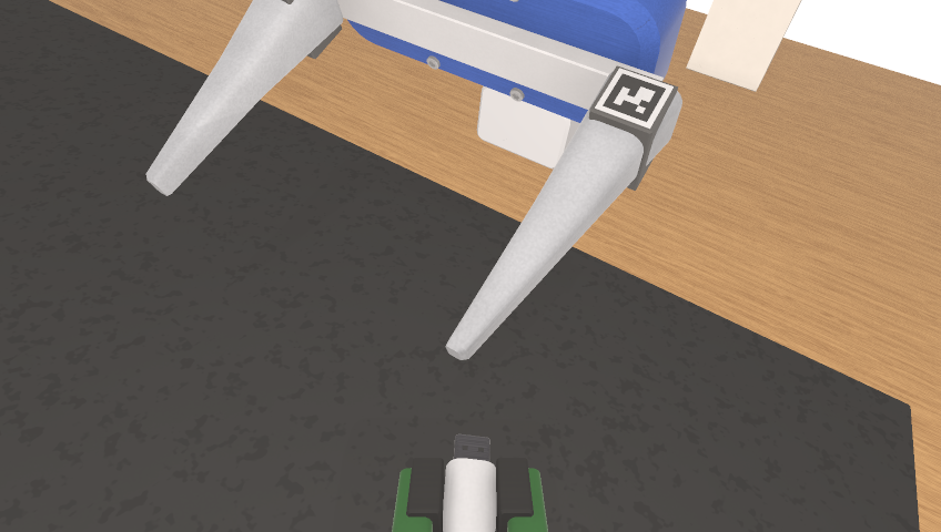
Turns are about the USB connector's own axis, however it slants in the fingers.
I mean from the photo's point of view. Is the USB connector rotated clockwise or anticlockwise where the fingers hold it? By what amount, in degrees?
clockwise, 9°
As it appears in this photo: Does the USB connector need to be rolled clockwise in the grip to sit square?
no
